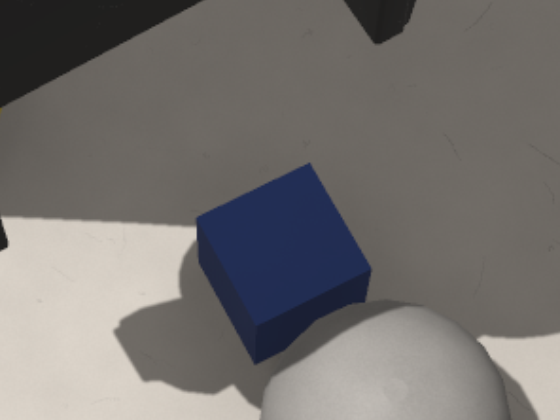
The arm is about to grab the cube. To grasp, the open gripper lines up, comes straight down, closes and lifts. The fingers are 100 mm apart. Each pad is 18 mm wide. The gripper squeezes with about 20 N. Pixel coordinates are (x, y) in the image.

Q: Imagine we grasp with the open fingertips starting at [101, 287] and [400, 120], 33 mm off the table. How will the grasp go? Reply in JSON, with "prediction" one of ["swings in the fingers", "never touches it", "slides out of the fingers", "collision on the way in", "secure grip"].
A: {"prediction": "secure grip"}
